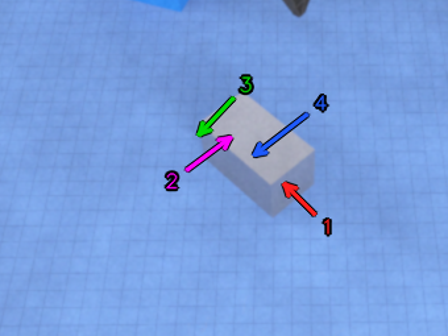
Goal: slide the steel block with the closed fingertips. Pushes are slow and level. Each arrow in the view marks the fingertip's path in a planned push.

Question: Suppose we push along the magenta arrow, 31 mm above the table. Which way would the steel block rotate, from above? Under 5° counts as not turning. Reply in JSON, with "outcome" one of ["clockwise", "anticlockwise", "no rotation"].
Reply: {"outcome": "clockwise"}
